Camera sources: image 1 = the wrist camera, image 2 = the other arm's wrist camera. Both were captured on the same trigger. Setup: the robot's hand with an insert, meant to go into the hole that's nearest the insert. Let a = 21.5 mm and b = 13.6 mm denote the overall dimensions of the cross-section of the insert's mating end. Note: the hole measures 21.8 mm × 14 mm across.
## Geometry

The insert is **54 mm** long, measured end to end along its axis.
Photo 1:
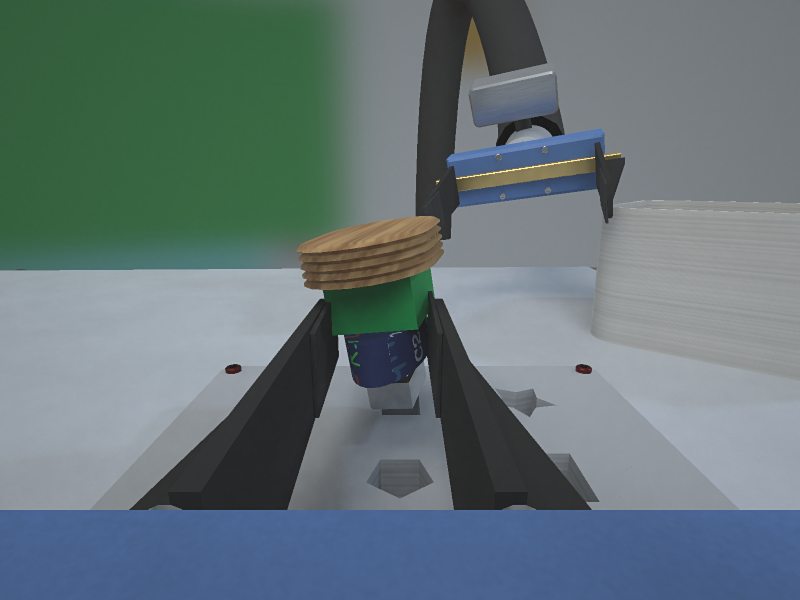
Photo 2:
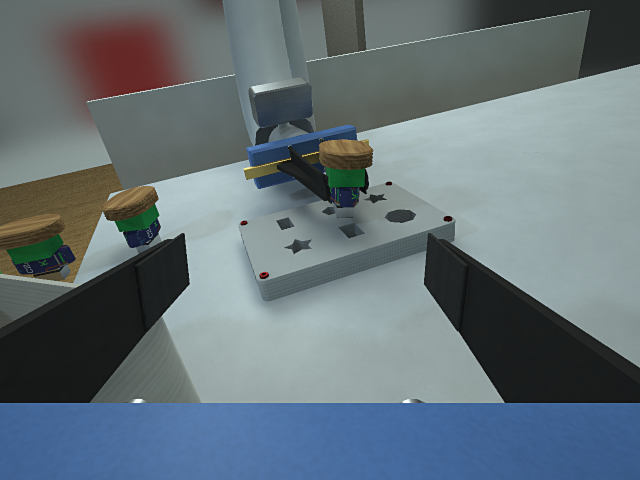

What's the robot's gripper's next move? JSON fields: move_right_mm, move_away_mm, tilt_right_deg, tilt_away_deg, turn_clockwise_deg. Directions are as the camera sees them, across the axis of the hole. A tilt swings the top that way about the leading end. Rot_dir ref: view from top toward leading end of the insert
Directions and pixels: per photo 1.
{"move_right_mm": -0.1, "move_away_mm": 14.2, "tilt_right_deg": 9, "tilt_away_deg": 0, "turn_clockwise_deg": -14}
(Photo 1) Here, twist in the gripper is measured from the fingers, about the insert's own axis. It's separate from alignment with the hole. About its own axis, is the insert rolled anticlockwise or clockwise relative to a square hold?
Clockwise
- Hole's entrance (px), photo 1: (399, 400)
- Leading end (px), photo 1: (400, 393)
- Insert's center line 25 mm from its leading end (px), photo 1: (387, 322)
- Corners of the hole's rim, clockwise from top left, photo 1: (381, 387), (418, 387), (420, 414), (379, 414)
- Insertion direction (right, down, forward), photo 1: [0.00, 0.97, 0.25]
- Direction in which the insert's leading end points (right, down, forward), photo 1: [0.16, 0.95, 0.25]
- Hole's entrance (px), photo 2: (351, 230)
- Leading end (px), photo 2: (343, 213)
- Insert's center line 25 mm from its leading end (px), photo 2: (344, 183)
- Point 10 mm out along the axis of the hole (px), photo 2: (350, 219)
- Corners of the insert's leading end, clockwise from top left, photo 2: (333, 209), (349, 208), (353, 217), (336, 218)
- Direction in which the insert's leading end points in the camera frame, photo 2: [0.00, 0.90, 0.43]
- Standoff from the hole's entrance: 9.4 mm
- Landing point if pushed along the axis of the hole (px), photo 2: (344, 223)
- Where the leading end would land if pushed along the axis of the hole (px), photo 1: (400, 419)
